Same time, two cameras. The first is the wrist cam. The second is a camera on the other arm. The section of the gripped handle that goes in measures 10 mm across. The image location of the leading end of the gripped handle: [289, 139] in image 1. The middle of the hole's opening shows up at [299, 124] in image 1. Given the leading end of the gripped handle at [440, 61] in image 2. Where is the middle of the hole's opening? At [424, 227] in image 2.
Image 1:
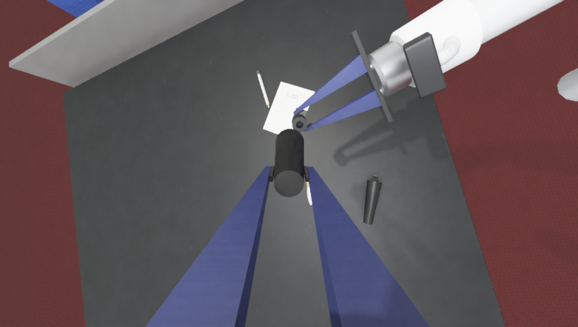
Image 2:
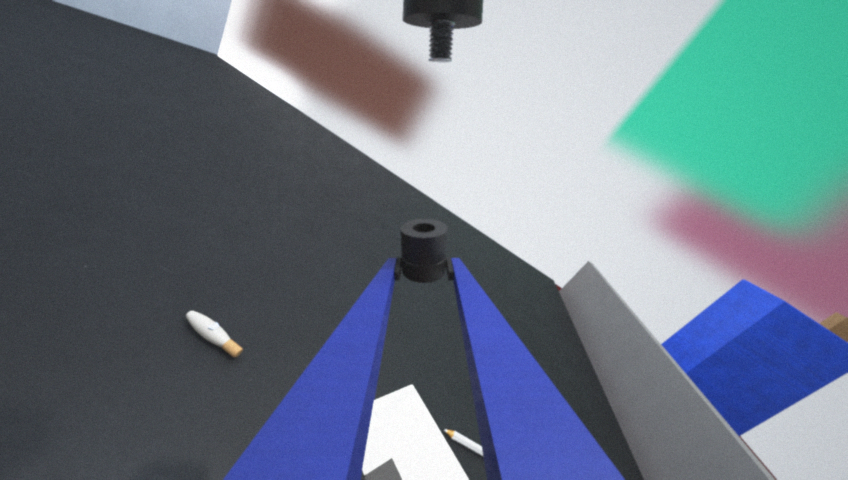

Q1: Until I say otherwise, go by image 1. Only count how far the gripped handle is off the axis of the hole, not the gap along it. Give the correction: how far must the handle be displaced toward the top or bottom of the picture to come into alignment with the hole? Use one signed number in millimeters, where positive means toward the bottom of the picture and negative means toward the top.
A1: -1.0 mm
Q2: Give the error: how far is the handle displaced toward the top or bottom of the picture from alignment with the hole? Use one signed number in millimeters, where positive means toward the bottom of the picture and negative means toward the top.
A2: +1.0 mm
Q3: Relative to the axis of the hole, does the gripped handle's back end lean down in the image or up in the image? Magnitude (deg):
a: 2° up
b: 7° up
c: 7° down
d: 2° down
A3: a
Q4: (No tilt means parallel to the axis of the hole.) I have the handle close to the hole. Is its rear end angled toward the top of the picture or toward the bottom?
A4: Top
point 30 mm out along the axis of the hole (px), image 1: [300, 130]
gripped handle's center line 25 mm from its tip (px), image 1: [289, 146]
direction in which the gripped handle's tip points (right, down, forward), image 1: [0.01, -0.37, 0.93]
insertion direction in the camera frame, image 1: [0.00, -0.41, 0.91]
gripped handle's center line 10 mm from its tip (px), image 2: [441, 31]
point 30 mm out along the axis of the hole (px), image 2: [424, 162]
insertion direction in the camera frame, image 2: [0.00, 0.90, 0.44]
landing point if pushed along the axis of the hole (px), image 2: [436, 217]
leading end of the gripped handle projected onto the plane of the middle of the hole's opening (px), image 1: [289, 125]
